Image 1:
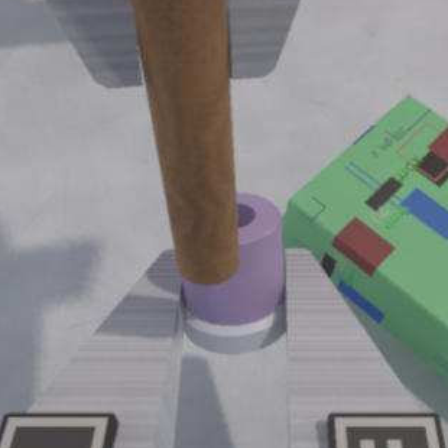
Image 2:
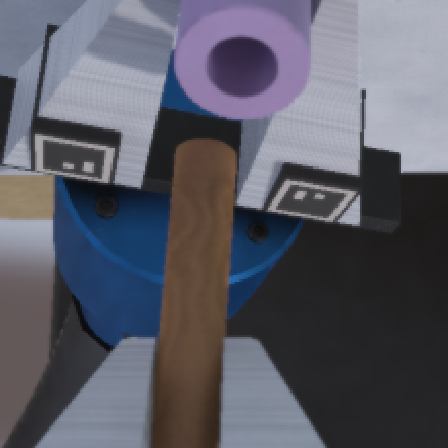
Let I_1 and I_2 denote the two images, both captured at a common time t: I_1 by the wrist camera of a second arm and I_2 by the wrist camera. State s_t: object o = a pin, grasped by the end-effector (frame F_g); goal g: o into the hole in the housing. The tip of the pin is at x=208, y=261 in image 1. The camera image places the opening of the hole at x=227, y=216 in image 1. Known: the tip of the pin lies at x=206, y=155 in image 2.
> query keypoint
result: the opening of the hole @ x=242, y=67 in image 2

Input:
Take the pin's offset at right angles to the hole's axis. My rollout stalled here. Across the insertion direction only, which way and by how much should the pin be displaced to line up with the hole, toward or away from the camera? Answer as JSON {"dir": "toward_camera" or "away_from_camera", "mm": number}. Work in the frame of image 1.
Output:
{"dir": "away_from_camera", "mm": 17}
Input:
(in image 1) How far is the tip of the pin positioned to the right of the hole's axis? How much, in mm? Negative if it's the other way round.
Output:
-4
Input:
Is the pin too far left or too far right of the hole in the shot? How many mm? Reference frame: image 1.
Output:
Left, 4 mm
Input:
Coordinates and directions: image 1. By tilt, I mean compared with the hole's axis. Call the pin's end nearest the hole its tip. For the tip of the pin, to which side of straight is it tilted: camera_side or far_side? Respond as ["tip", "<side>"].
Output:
["tip", "far_side"]
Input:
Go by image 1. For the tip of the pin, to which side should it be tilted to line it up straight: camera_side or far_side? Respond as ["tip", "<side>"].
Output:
["tip", "camera_side"]
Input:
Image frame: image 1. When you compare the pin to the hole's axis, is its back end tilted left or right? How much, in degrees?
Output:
right, 1°
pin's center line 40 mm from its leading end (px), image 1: x=180, y=17
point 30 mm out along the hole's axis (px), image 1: x=210, y=52
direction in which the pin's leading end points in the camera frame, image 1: [-0.01, 0.68, 0.74]
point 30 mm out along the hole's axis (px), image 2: x=231, y=220
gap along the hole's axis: 1 mm
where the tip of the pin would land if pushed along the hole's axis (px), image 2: x=206, y=149
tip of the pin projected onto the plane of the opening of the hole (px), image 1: x=209, y=268
